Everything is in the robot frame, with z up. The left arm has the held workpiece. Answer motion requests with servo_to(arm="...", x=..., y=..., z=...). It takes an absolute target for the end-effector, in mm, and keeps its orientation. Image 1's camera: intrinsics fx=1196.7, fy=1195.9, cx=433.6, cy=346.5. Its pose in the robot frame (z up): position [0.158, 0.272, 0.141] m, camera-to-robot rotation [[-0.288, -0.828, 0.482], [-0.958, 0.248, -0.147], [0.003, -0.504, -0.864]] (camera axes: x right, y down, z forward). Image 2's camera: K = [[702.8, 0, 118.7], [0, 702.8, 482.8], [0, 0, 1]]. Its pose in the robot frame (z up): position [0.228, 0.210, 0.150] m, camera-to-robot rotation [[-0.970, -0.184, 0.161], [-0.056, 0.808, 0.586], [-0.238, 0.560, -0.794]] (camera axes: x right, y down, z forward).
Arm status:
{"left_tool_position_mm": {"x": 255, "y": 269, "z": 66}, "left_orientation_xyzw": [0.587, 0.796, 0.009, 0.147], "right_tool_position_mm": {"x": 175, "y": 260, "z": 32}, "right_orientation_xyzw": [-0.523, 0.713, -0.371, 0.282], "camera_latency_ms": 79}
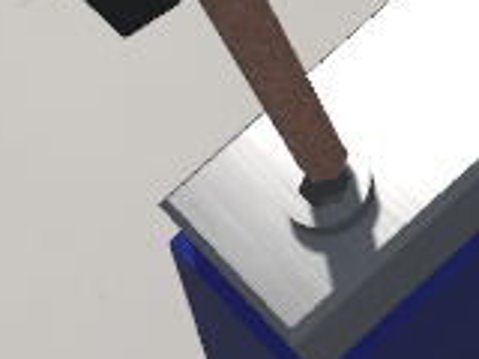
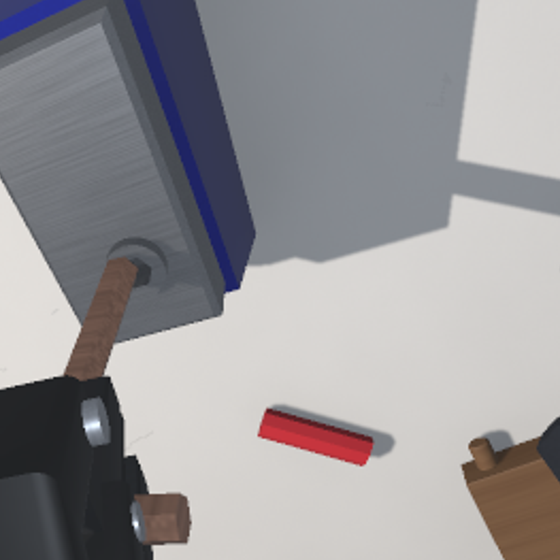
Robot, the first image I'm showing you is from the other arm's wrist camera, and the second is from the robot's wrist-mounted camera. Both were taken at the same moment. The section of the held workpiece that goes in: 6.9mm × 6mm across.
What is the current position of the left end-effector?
{"x": 255, "y": 269, "z": 66}

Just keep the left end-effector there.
servo_to(arm="left", x=255, y=269, z=66)

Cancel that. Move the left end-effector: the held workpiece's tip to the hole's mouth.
servo_to(arm="left", x=253, y=270, z=64)
